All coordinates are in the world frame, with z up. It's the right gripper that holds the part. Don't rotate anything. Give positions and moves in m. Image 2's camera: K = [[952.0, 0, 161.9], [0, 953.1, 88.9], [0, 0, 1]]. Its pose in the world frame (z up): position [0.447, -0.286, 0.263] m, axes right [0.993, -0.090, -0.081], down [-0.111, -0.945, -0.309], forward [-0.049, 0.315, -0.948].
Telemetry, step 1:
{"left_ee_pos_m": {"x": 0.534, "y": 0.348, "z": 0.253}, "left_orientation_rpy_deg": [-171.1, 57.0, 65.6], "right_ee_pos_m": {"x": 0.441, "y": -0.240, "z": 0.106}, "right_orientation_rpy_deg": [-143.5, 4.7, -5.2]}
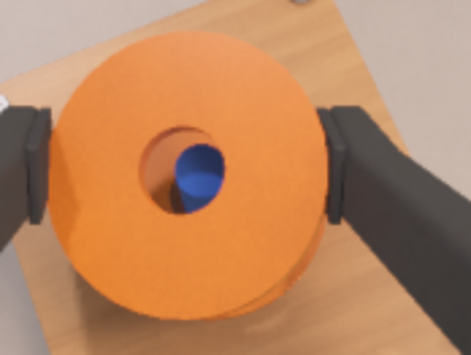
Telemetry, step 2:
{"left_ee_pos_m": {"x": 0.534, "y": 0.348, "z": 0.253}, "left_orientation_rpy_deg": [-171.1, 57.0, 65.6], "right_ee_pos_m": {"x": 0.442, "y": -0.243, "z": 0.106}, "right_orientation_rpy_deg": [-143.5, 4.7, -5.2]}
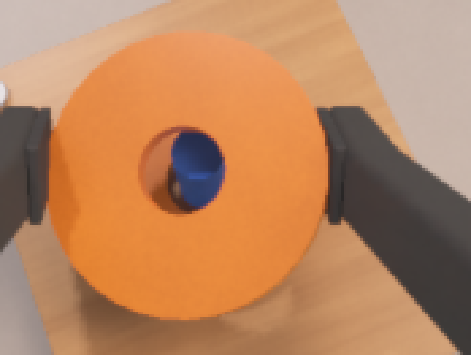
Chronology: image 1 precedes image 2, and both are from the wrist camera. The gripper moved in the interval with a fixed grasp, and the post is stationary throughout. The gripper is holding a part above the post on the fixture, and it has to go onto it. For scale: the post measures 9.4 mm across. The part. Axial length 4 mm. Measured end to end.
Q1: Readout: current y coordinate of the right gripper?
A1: -0.243
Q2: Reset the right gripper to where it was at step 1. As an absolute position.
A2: {"x": 0.441, "y": -0.240, "z": 0.106}
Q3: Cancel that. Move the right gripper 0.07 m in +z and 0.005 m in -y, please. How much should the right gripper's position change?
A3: {"x": 0.000, "y": -0.005, "z": 0.070}
